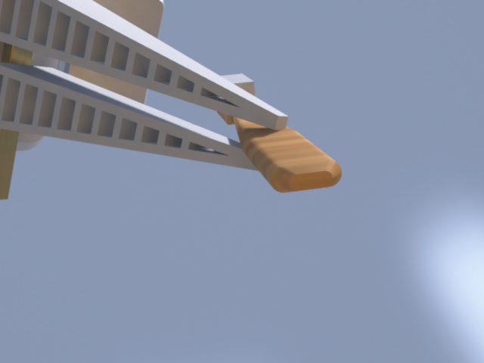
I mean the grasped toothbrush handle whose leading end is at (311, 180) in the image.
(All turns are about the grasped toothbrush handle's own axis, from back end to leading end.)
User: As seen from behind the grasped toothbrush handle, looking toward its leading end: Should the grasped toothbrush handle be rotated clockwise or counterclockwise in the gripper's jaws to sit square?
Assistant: counterclockwise
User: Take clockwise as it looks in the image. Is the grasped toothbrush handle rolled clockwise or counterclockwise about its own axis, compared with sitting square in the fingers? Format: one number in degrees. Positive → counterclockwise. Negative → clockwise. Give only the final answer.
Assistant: 18
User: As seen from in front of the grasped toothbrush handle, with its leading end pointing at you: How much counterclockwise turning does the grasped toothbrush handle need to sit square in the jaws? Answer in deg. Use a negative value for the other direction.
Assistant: -18
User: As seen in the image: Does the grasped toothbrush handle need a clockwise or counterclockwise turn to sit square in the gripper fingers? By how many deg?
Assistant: clockwise, 18°
